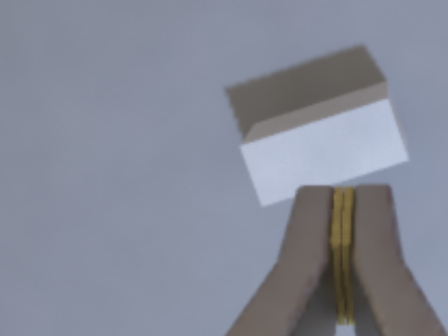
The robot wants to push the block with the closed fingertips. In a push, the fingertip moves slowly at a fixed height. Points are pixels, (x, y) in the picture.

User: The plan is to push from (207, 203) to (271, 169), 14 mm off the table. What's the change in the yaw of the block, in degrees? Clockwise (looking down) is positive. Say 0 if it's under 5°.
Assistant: 0
